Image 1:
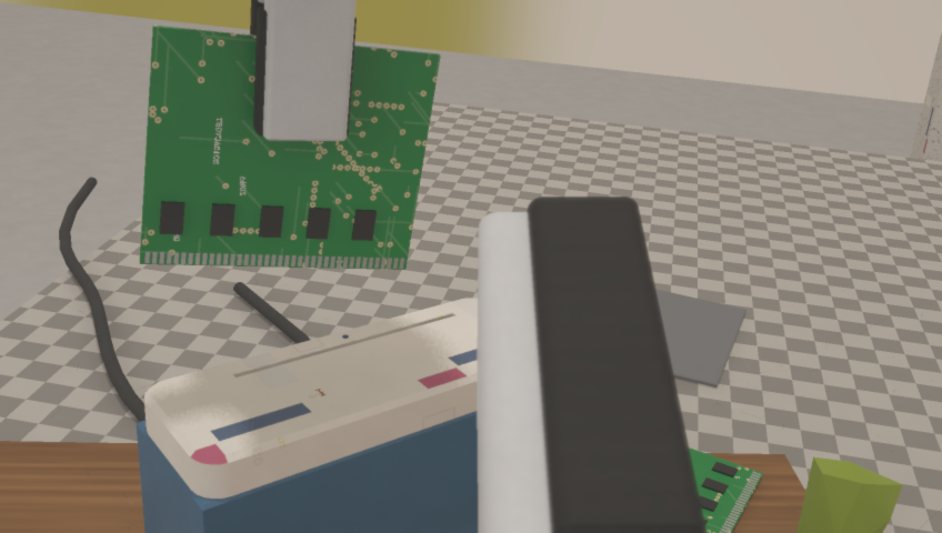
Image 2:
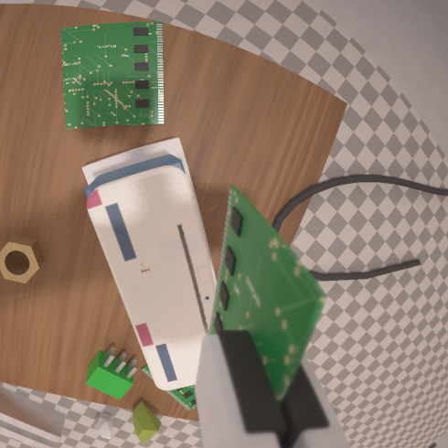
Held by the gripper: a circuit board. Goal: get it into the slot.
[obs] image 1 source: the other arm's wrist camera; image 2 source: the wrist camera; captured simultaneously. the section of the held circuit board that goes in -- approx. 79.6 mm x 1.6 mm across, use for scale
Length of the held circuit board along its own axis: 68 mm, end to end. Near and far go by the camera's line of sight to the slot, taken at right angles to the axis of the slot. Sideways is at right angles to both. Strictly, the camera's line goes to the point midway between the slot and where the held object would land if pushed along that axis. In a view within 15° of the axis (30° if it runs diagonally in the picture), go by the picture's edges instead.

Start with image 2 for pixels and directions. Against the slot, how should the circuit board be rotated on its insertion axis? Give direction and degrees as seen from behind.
Anticlockwise 18°
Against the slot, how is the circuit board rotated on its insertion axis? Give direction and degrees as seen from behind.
Clockwise 18°
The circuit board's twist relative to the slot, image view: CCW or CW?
CW
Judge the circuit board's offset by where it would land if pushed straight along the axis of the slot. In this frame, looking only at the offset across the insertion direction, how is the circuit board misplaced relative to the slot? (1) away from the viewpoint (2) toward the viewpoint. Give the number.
2
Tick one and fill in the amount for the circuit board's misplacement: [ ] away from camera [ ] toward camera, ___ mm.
Toward camera, 20.0 mm
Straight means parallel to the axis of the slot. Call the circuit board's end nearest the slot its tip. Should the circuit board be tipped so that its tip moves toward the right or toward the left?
Its tip should move toward the left.
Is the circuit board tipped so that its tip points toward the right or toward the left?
Its tip points toward the right.
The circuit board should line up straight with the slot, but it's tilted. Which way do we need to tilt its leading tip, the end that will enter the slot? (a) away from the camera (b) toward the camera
a
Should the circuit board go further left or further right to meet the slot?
left
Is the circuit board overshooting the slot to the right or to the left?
right
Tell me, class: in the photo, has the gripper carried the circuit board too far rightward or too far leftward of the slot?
It has carried it too far rightward.
